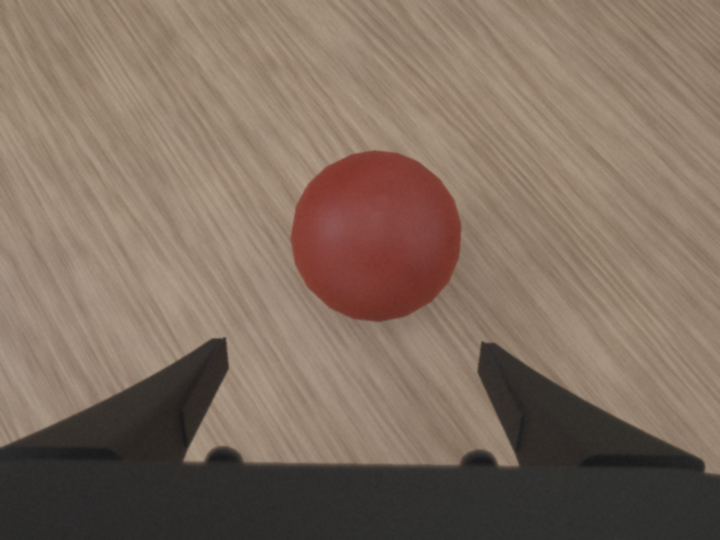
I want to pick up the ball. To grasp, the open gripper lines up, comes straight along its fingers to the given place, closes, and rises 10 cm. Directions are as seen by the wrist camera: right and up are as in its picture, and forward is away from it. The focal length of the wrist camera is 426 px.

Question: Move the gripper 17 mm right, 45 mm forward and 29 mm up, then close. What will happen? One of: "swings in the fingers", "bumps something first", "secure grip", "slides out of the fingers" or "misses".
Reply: bumps something first

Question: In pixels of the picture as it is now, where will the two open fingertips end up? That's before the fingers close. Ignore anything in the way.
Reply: (311, 249) and (489, 253)

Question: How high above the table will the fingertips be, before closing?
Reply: 47 mm

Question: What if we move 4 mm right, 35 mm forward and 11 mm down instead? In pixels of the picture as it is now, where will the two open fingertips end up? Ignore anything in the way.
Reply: (270, 363) and (461, 367)

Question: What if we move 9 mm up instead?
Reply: (228, 320) and (478, 324)

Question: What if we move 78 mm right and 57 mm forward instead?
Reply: (470, 324) and (636, 327)
